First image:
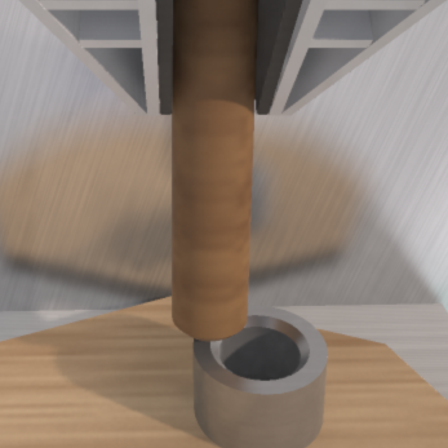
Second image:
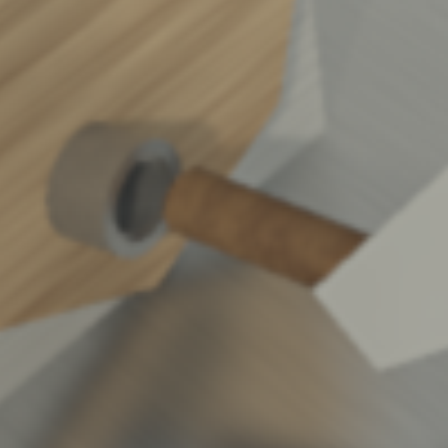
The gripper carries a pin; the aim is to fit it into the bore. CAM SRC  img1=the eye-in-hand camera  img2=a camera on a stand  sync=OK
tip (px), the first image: (209, 324)
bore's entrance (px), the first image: (259, 345)
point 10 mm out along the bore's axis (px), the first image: (261, 291)
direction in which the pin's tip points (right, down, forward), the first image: [0.00, 0.96, 0.27]
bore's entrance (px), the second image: (143, 198)
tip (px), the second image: (180, 197)
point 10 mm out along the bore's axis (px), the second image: (192, 214)
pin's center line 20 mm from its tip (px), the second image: (276, 235)
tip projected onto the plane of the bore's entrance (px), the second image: (174, 195)
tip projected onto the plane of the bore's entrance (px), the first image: (209, 330)
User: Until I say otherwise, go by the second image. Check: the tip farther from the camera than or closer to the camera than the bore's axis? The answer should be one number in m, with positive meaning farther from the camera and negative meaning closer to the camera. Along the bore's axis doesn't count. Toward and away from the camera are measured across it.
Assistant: +0.0084
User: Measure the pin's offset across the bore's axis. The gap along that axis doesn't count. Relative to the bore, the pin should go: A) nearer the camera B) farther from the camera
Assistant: A
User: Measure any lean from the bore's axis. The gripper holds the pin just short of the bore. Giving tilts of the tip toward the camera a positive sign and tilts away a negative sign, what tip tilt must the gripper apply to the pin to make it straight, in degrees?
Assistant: -2°
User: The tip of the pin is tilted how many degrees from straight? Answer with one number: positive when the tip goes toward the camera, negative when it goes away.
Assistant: +2°
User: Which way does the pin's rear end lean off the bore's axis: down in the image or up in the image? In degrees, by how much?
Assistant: 3° down
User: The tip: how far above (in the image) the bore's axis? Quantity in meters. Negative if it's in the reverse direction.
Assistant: +0.0022
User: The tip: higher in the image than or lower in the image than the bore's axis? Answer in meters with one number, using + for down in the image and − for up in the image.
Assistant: -0.0022
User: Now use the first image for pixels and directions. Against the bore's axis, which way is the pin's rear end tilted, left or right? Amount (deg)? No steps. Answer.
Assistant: 1° right
